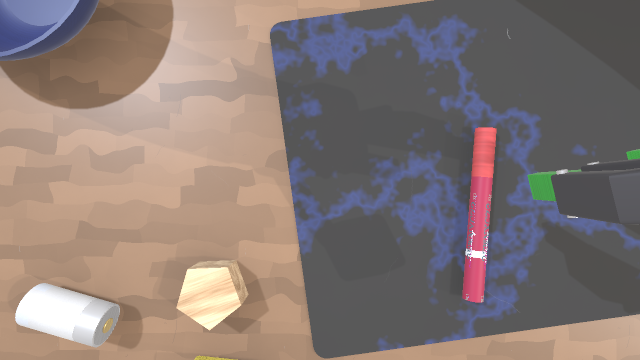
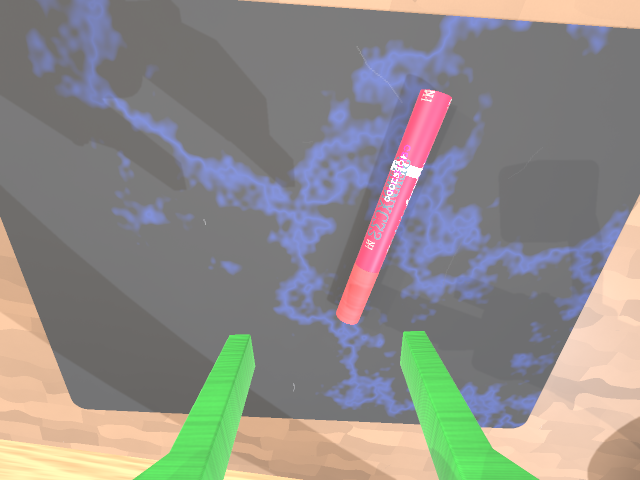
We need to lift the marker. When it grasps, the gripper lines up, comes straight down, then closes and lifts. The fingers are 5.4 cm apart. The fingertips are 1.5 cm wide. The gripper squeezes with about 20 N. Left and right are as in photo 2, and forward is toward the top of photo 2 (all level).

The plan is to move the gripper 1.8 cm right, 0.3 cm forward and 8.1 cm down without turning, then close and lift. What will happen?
It's held firmly, and lifts cleanly.

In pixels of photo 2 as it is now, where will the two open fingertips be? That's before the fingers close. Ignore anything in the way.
(309, 251) and (395, 249)

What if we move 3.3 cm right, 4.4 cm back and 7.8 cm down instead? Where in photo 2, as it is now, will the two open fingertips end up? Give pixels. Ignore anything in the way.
(333, 316) and (412, 314)

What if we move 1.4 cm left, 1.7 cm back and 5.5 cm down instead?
(254, 301) and (348, 299)

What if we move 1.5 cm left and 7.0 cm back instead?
(234, 469) and (352, 468)

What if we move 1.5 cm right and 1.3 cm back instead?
(296, 378) and (438, 375)

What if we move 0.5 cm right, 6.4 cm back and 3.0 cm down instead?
(284, 400) and (382, 399)

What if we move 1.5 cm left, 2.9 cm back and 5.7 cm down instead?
(254, 317) and (345, 316)

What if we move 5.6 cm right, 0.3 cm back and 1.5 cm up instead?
(417, 393) and (589, 390)

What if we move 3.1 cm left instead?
(169, 350) and (316, 348)
